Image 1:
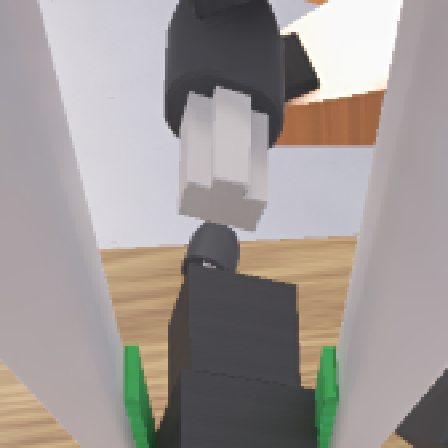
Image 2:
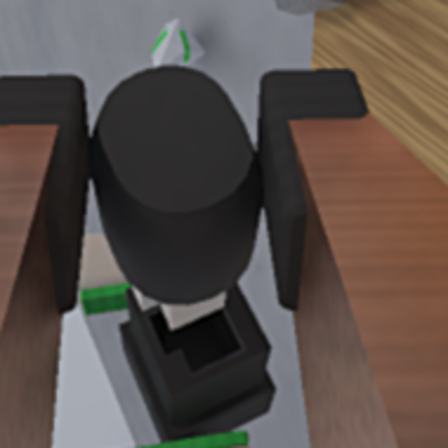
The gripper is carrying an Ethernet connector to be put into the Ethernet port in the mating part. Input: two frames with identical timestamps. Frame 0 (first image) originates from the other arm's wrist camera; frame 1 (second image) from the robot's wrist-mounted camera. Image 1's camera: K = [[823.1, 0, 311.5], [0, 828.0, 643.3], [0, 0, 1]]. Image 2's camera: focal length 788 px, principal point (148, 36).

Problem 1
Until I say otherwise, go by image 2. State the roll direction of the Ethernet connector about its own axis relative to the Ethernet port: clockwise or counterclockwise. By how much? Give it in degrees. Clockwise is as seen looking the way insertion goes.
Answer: 1° clockwise

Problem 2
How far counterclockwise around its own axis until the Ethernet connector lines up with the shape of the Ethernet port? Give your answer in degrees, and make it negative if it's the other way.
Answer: 1
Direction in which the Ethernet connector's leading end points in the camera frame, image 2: [0.04, 0.59, 0.80]

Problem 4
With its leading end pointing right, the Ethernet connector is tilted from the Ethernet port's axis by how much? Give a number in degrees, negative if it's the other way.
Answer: 0

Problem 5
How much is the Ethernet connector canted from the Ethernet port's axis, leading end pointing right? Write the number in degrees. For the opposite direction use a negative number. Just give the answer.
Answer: 0

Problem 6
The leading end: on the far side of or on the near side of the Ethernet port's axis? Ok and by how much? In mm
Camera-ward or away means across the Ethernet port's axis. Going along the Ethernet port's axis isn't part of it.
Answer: 0.4 mm to the far side
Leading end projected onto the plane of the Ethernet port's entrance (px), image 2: (177, 313)
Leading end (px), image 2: (176, 273)
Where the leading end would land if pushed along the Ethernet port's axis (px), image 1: (223, 295)
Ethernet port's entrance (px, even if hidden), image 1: (230, 305)
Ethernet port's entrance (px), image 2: (196, 317)

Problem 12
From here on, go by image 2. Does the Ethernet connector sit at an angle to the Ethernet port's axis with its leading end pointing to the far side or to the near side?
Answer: Far side
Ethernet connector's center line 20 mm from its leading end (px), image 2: (175, 202)
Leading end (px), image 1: (222, 209)
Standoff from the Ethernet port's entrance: 13.8 mm
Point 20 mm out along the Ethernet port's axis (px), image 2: (198, 255)
